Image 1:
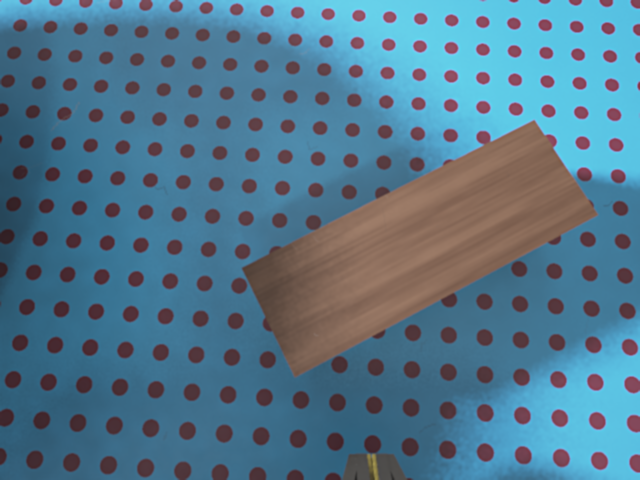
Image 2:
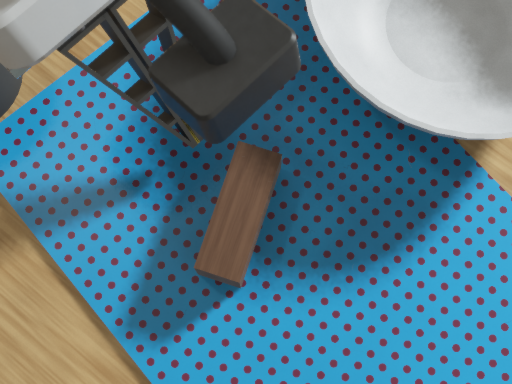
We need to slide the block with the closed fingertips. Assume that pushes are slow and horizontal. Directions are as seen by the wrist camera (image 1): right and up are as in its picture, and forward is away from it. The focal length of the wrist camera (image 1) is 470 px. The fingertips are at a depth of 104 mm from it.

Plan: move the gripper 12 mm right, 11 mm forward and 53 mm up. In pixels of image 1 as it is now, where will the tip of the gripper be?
(414, 233)

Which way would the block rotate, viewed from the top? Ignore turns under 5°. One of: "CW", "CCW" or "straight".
CW

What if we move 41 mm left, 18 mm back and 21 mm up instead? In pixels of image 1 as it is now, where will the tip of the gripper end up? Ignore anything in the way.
(158, 402)
